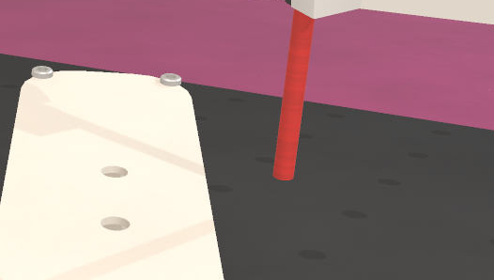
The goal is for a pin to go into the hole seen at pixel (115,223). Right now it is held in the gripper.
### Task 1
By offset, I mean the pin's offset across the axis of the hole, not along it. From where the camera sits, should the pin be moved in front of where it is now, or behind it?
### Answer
in front
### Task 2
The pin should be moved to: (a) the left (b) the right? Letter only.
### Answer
a
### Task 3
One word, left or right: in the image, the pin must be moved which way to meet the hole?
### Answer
left
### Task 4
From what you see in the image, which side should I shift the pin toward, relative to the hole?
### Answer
The left
